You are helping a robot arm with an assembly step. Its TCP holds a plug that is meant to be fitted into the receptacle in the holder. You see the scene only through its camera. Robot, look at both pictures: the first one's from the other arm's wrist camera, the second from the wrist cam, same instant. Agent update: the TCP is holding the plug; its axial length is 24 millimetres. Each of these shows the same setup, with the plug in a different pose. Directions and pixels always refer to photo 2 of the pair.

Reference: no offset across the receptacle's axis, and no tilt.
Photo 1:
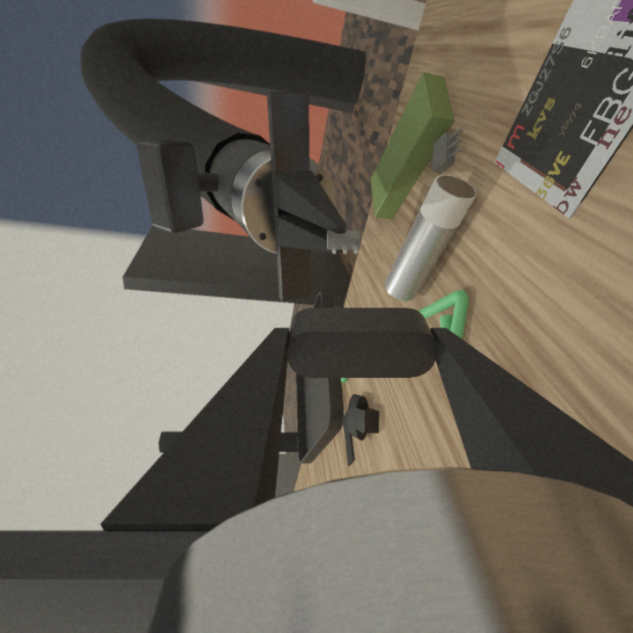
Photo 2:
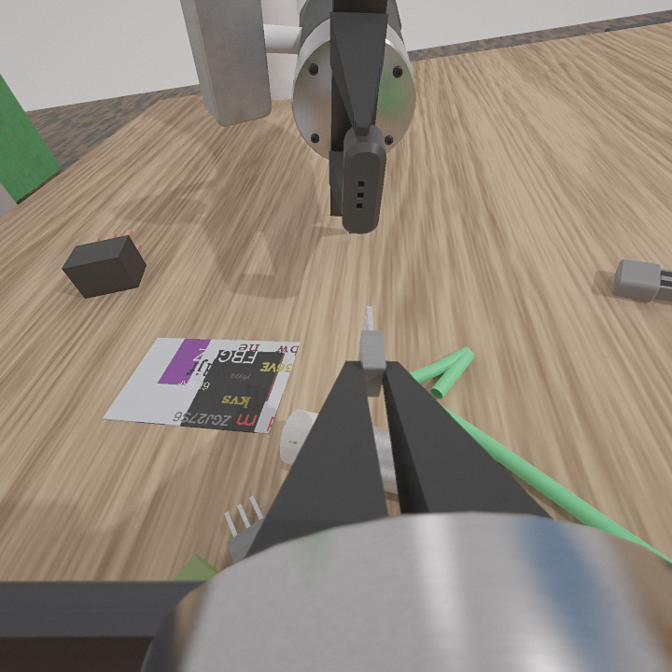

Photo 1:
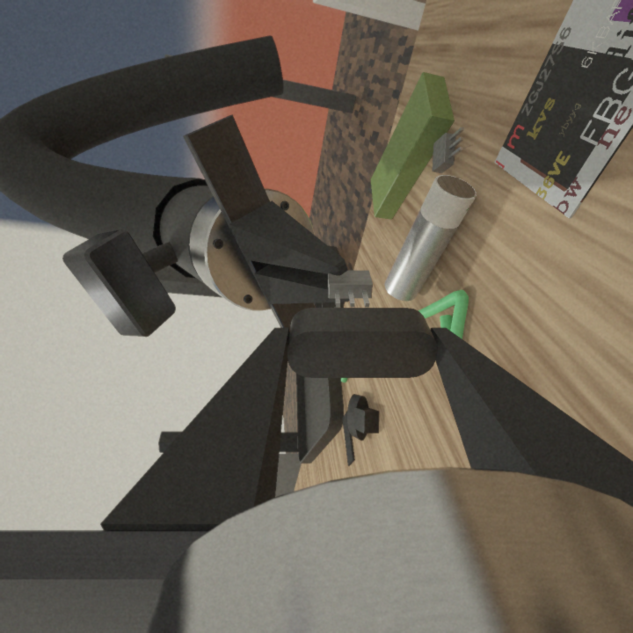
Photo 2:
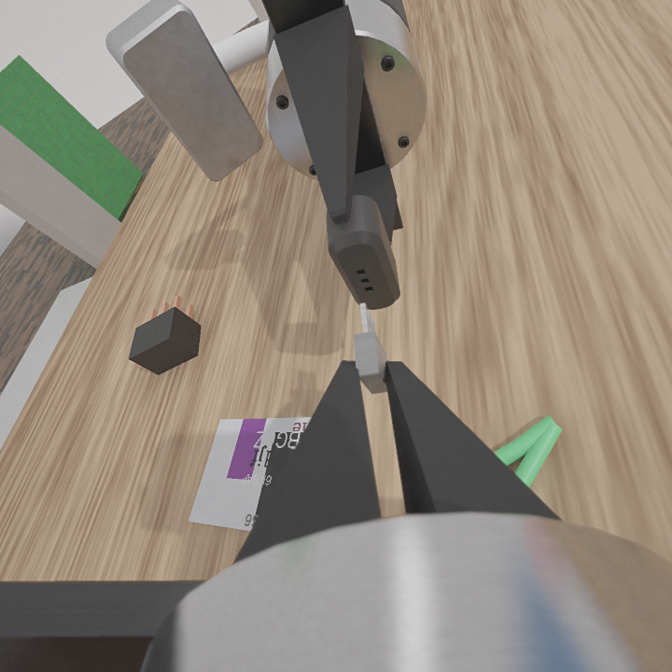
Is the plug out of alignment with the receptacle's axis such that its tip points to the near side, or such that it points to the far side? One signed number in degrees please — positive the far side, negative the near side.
0.0
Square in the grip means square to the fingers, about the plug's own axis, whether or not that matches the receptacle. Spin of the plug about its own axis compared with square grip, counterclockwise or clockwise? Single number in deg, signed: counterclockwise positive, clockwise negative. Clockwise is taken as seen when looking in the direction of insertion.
19.6
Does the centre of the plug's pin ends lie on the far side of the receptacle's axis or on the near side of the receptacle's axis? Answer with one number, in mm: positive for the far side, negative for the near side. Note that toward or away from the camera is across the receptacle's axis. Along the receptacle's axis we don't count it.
0
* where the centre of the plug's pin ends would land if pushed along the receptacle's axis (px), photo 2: (364, 281)

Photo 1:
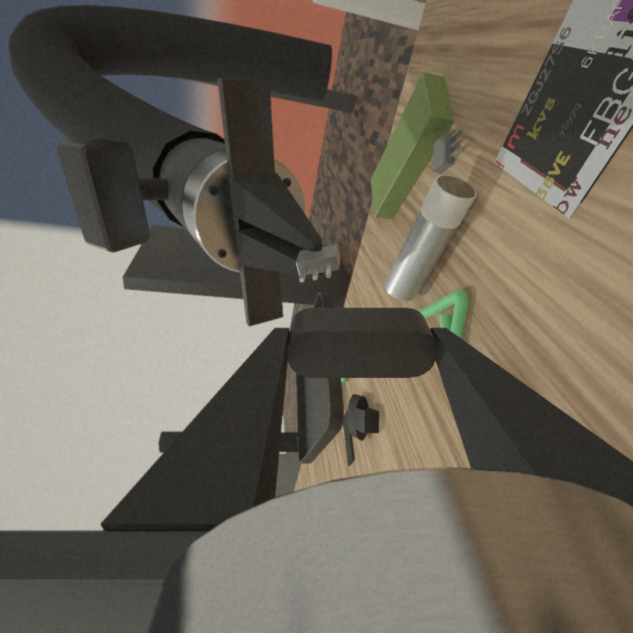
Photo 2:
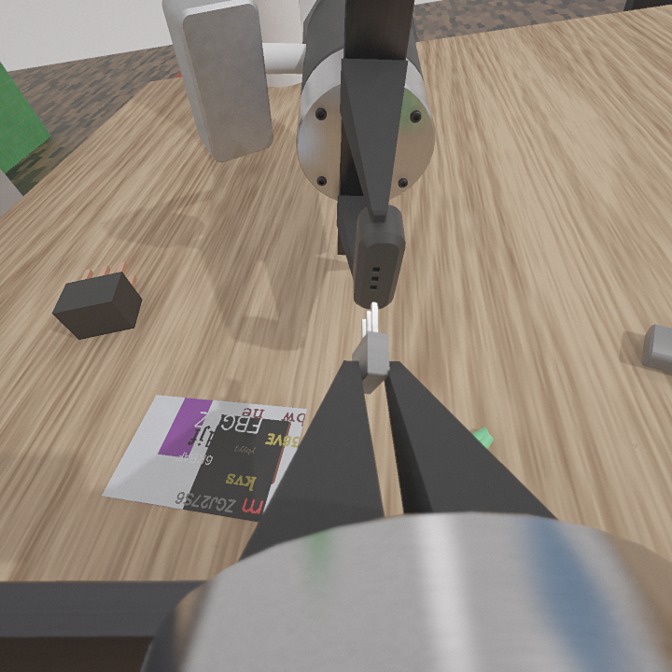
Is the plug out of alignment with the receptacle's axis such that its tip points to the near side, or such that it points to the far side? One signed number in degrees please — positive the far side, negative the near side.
-4.6
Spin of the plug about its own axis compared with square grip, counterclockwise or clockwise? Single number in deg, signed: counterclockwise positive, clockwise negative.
-12.1
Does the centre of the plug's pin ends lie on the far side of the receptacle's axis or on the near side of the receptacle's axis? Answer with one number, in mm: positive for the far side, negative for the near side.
-14
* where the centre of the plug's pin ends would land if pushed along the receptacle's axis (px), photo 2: (365, 253)
